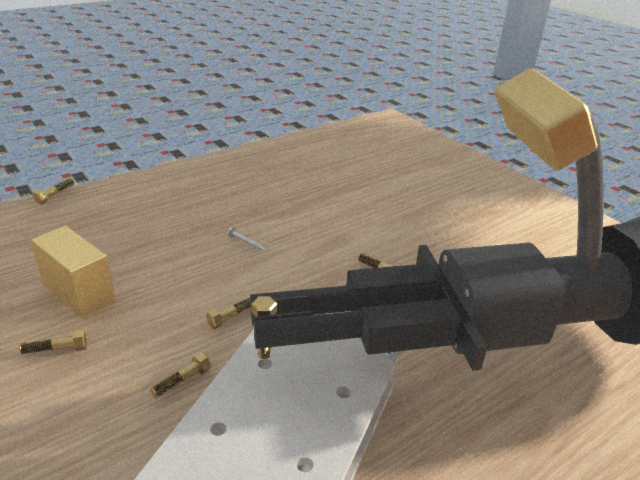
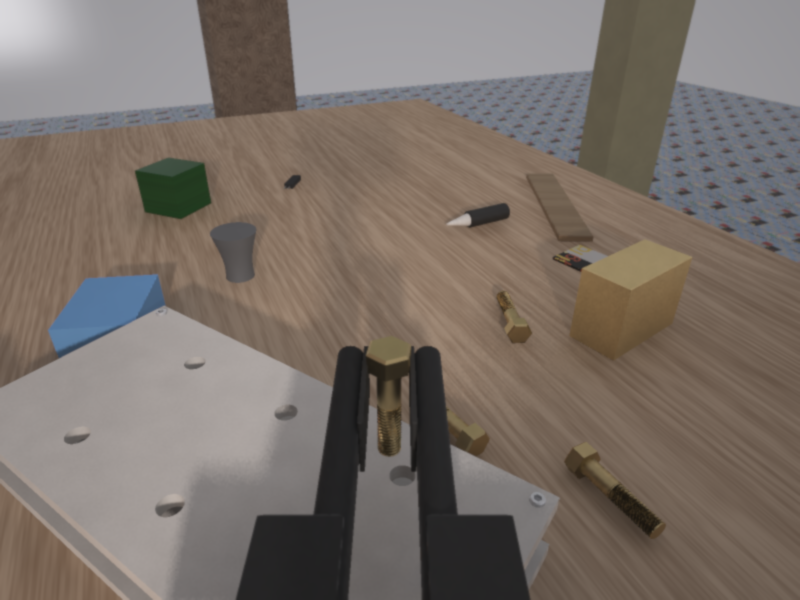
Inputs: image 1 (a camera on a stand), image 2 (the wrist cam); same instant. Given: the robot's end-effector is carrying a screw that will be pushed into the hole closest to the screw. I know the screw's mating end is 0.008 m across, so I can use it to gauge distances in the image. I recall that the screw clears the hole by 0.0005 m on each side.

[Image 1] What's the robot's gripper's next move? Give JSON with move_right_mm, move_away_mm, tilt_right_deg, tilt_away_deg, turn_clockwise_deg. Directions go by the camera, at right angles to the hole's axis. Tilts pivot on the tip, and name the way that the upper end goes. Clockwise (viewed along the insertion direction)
{"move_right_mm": 0.4, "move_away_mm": 4.5, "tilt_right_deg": 0, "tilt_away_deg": 0, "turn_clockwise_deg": 0}
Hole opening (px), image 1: (265, 363)
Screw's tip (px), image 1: (264, 355)
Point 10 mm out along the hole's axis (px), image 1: (264, 352)
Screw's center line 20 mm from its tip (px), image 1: (264, 330)
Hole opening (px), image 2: (402, 475)
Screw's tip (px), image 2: (389, 448)
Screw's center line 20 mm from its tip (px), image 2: (389, 403)
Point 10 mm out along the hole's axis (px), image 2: (402, 454)
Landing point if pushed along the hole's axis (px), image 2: (389, 473)
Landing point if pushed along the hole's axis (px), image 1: (264, 369)
